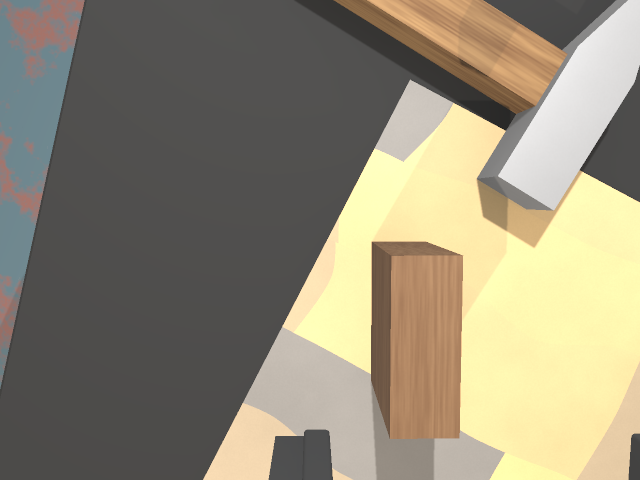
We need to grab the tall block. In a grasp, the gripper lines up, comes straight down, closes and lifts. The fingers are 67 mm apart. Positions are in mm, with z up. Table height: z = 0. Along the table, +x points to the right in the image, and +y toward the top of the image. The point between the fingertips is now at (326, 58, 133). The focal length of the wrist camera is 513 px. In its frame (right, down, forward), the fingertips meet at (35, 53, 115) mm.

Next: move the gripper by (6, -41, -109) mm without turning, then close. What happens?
The fingers miss it, and close on air.

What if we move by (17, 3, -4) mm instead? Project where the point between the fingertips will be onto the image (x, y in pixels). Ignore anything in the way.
(544, 454)

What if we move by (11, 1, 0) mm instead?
(525, 473)
